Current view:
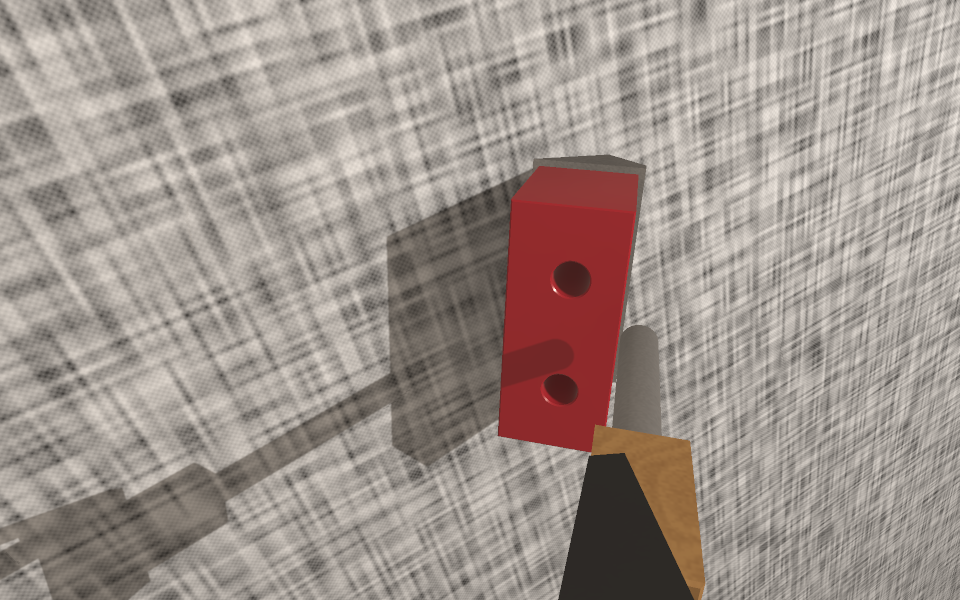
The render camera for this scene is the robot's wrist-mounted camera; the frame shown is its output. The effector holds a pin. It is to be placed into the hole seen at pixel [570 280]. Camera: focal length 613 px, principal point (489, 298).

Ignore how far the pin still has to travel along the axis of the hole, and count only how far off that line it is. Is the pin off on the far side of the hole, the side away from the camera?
Yes
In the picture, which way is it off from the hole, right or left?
right
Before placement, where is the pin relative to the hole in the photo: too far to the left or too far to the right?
It's too far to the right.
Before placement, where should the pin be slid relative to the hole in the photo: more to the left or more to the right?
It should be slid more to the left.
